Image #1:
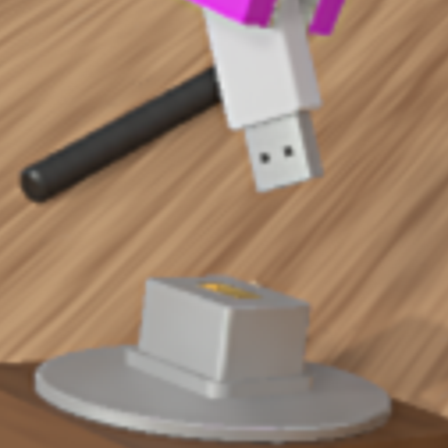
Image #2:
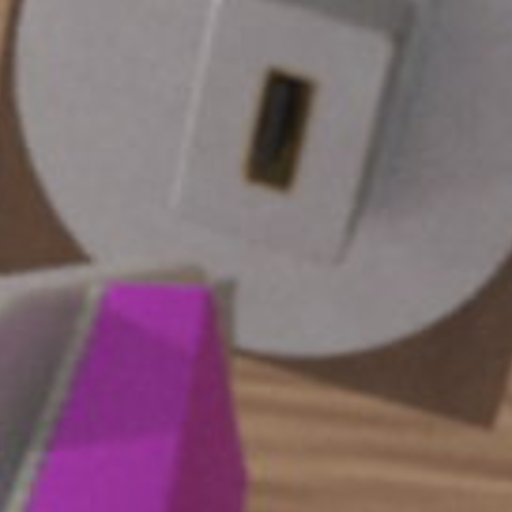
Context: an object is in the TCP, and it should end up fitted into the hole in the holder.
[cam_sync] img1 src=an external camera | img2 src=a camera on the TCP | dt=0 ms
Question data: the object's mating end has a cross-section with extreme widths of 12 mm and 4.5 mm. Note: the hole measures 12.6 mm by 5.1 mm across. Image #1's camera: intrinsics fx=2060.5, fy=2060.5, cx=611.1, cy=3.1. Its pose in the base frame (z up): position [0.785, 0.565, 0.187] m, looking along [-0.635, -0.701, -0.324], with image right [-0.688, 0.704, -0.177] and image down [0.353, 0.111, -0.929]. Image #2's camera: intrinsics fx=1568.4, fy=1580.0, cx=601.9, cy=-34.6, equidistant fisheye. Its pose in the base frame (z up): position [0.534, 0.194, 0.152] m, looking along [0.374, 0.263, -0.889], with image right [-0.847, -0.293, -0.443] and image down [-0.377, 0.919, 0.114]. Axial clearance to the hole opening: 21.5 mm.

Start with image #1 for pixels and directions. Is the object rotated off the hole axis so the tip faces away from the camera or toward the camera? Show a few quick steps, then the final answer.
If it were straight, the object would be seen about 83° from end-on
It's seen about 93° from end-on
Its back end leans 93 - 83 = 10° away from the camera, so its tip points toward the camera
Answer: Toward

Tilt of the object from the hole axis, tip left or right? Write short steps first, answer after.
Tip at (291, 184)
20 mm back along its center line: (266, 75)
If it were straight, that would be at (305, 73)
The difference has a component of 37.7 px left
At about 5.68 px/mm, that's 37.7 / 5.68 = 6.6 mm
Its back end leans asin(6.6 / 20) = 19° that way, so its tip points right
Answer: Right

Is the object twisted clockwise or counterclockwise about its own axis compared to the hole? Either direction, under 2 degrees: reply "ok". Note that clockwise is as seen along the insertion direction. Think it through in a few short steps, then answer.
Across its tip, its midline runs from (265, 191) to (317, 177)
Matched to the hole, that would run from (271, 190) to (311, 178)
So it's rolled about 15° counterclockwise
Answer: Counterclockwise

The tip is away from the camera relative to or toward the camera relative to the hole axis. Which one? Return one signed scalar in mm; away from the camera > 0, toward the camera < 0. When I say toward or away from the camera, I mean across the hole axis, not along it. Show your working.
Image #1: tip at (291, 184), hole at (228, 290)
Image #2: tip at (212, 340), hole at (279, 131)
Let g be the gap along the axis, d the offset away from image #1's camera, and s the offset to the right in image #1
s ≈ 8.8 mm
In image #1 it looks 19.5 mm out along the axis: 0.98 g + 0.18 d = 19.5
In image #2 it looks 19.5 mm out along the axis: 0.42 g - 0.86 d + 0.29 s = 19.5
Solving: g = 21.6 mm, d = -9.2 mm
Answer: -9.2

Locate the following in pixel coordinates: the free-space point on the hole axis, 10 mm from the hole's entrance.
(235, 236)

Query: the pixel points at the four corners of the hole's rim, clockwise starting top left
(197, 284), (219, 283), (260, 297), (237, 298)

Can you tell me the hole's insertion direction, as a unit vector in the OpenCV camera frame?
[-0.12, 0.99, 0.02]

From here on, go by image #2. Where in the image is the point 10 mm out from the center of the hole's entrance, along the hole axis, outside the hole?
(254, 168)

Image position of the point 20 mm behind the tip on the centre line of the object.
(128, 367)

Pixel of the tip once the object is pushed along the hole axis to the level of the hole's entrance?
(267, 243)

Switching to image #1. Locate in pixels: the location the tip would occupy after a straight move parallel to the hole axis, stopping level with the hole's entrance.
(276, 304)

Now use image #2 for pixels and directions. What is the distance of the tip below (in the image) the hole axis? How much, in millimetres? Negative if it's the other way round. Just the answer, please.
12.5

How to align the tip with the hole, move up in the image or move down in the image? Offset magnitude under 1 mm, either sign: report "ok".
Up
